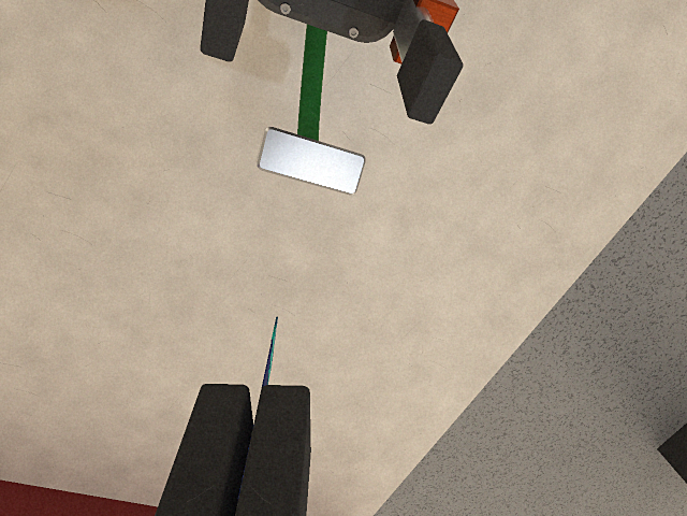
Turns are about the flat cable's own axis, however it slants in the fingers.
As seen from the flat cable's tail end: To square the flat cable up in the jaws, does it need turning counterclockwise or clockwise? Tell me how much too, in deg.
8 deg counterclockwise
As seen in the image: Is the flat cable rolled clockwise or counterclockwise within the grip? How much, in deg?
8 deg clockwise
